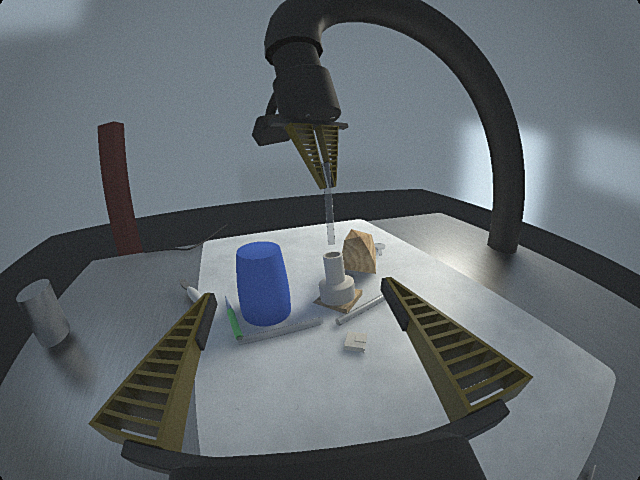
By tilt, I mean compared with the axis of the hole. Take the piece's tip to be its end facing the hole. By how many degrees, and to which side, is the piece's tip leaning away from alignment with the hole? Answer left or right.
4 degrees, left
